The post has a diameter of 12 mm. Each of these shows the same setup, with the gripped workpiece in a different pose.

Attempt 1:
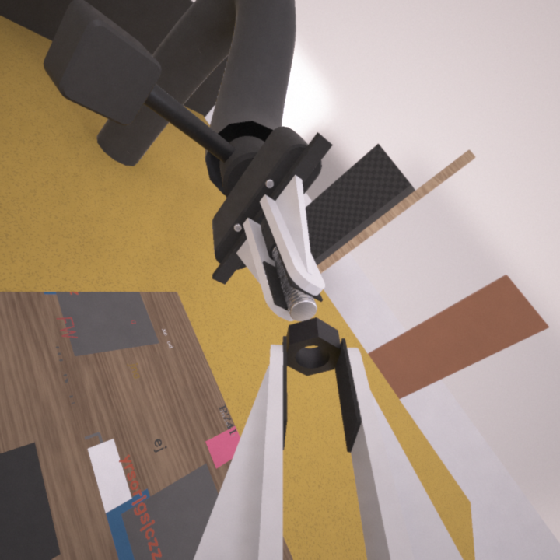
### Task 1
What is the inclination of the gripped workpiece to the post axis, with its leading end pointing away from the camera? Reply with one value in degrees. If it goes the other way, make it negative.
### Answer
4
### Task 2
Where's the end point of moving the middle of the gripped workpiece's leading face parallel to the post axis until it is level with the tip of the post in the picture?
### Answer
(303, 316)
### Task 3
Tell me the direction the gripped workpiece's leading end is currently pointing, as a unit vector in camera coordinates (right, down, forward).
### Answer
[0.01, -0.60, 0.80]
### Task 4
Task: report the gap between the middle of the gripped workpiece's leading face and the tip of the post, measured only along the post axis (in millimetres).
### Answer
11.5 mm

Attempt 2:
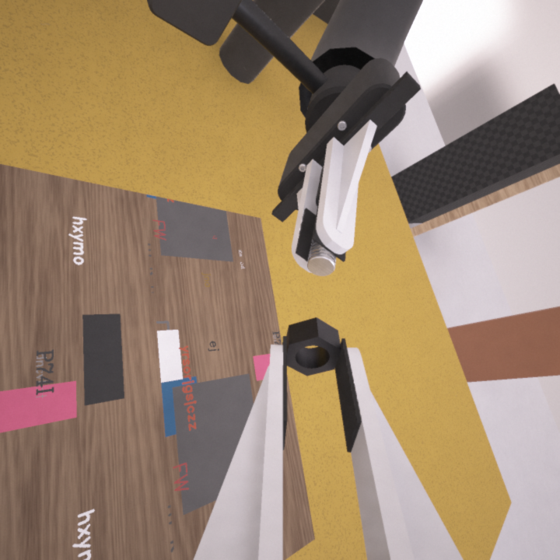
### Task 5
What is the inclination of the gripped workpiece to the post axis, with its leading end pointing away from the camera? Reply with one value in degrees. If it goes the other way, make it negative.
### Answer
12
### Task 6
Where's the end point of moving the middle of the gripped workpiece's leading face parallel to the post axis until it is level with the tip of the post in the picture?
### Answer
(318, 286)
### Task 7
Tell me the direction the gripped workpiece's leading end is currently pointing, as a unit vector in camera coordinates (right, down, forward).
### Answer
[0.01, -0.60, 0.80]
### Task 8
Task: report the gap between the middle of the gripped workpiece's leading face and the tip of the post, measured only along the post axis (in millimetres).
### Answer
26.3 mm

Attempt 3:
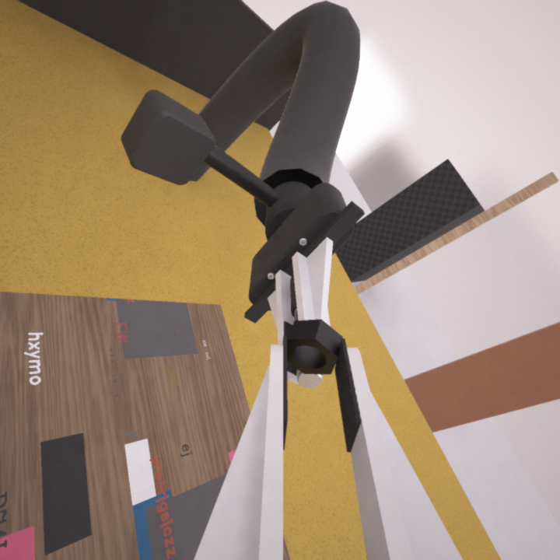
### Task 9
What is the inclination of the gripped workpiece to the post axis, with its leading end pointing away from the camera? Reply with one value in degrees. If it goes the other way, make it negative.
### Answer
0
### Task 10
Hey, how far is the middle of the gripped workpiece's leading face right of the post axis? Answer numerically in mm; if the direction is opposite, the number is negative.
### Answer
4.0
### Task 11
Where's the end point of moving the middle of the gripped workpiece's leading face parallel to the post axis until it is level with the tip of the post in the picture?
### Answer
(315, 331)
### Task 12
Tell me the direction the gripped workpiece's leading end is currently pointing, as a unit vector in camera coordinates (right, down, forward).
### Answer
[0.31, -0.60, 0.73]
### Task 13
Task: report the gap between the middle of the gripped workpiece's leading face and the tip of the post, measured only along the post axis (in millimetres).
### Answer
3.3 mm

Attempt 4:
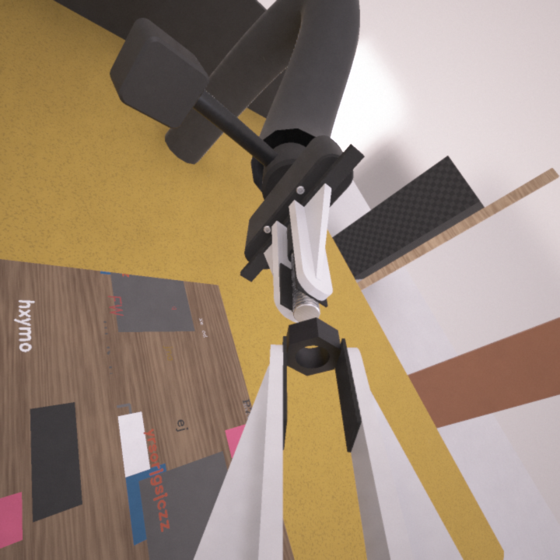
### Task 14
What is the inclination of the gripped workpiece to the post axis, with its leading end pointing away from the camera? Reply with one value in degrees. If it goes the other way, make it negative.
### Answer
0
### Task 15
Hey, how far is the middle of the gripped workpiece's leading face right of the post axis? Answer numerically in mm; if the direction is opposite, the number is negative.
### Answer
0.9
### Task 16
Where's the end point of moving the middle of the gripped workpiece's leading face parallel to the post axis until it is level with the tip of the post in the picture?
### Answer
(308, 311)
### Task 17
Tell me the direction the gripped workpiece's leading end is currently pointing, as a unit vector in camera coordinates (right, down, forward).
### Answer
[0.01, -0.60, 0.80]
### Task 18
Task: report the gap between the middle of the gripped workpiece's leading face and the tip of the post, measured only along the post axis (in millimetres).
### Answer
15.0 mm

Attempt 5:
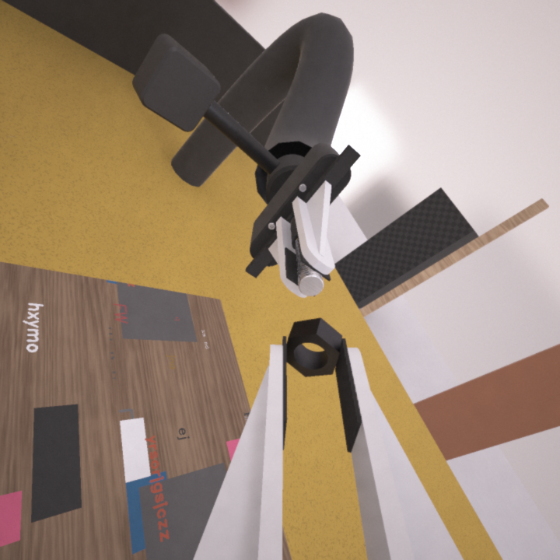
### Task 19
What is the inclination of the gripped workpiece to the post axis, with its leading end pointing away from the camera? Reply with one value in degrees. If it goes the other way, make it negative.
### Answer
4
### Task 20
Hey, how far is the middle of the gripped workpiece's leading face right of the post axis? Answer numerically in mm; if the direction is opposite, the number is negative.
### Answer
-1.1
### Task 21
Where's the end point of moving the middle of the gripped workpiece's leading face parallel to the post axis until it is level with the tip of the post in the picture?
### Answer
(309, 295)
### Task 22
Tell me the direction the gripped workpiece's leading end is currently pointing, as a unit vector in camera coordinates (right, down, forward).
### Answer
[0.26, -0.48, 0.84]
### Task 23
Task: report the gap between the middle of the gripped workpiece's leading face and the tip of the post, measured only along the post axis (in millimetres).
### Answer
30.3 mm

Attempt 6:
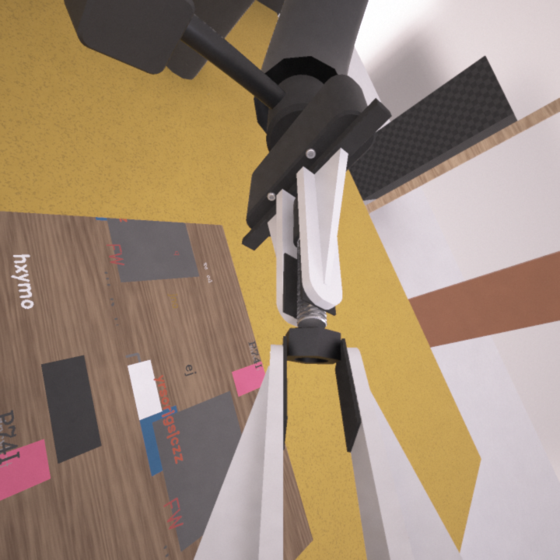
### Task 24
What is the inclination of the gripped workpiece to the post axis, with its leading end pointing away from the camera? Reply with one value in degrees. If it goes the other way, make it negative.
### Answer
-17
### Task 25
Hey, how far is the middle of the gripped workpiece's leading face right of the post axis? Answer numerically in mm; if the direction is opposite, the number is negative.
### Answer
0.1
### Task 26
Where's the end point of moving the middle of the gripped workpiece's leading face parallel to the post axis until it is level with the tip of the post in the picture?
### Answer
(312, 325)
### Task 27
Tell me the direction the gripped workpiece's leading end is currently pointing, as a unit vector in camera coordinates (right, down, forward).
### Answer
[0.07, -0.93, 0.37]
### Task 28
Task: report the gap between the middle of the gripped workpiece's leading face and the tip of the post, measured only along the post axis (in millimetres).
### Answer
3.4 mm

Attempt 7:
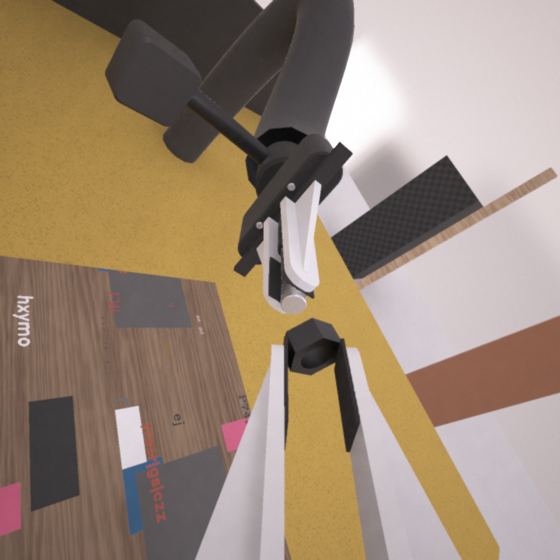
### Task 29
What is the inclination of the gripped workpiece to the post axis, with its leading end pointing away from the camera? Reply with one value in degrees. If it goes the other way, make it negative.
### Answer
-6
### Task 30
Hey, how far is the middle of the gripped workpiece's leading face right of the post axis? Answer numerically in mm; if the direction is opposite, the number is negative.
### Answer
4.6
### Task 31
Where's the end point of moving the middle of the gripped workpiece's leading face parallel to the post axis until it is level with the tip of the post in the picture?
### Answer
(303, 300)
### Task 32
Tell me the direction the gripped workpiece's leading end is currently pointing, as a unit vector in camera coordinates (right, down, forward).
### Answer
[-0.32, -0.63, 0.71]
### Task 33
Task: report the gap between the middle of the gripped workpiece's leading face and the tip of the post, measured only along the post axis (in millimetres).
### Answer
21.9 mm
